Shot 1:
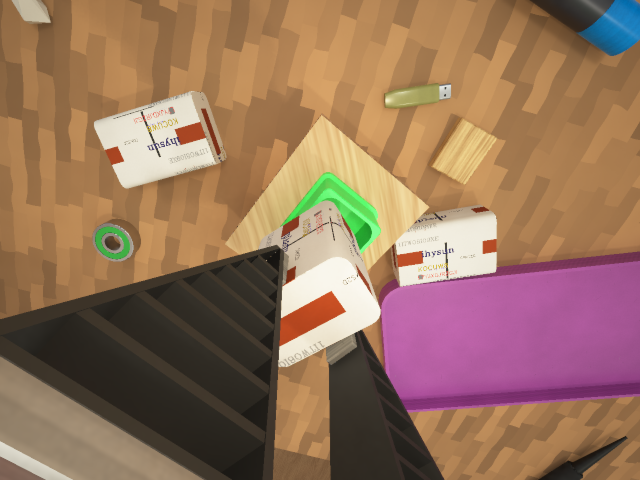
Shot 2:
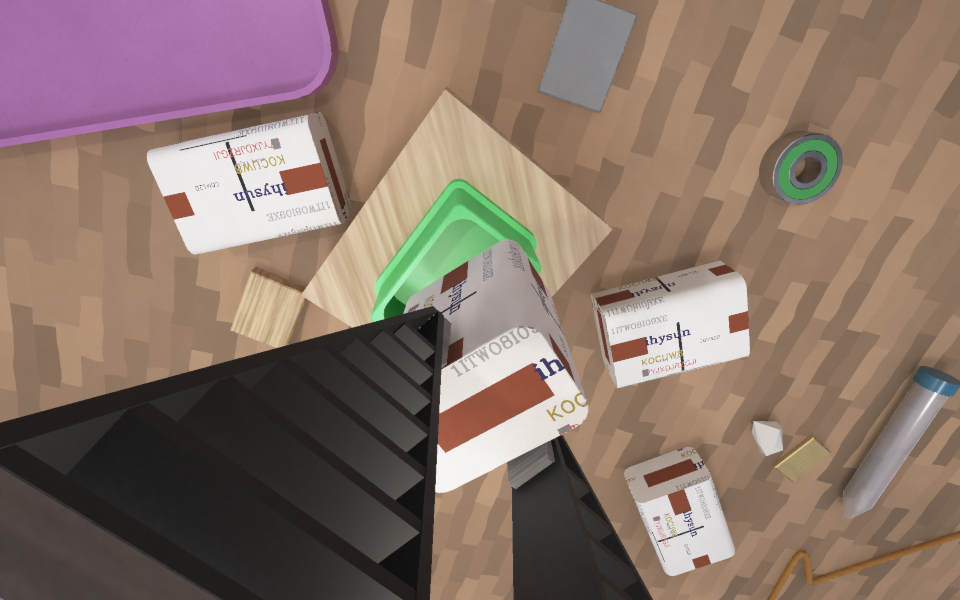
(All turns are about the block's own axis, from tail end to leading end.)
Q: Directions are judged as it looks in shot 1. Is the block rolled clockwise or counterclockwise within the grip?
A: Clockwise
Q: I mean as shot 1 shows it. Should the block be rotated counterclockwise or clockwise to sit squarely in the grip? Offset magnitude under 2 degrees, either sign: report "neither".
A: Counterclockwise
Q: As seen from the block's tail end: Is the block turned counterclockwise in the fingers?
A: No
